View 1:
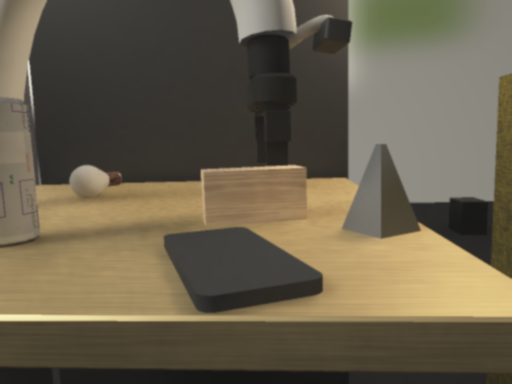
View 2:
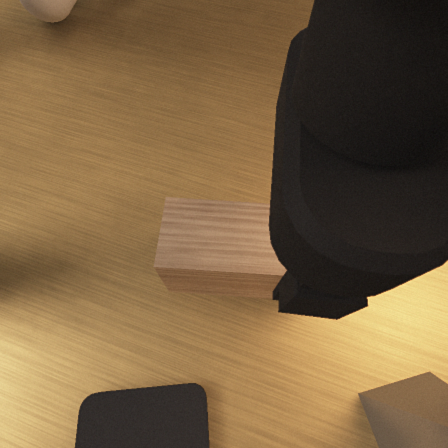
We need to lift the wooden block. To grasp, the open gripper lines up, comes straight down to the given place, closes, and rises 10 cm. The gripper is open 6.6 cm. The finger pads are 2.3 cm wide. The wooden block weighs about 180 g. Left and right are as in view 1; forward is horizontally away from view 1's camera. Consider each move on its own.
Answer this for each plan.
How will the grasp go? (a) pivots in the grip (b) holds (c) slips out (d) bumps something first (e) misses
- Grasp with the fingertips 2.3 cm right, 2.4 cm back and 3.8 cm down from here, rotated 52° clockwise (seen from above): c
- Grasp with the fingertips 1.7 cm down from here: b
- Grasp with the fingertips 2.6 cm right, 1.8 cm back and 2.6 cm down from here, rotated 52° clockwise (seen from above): c
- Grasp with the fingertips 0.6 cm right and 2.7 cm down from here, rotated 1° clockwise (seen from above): b
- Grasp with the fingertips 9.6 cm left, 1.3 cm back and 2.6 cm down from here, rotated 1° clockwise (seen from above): e
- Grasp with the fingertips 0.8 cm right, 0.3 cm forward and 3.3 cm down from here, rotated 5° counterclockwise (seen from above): b
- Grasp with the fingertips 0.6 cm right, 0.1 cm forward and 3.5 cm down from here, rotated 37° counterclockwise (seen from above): d
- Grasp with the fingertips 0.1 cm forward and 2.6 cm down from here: b
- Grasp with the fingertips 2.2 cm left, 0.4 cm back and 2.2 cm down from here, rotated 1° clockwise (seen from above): b
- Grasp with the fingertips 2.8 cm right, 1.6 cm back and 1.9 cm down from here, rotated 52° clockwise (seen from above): c
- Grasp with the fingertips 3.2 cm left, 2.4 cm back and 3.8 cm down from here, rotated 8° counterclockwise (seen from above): d
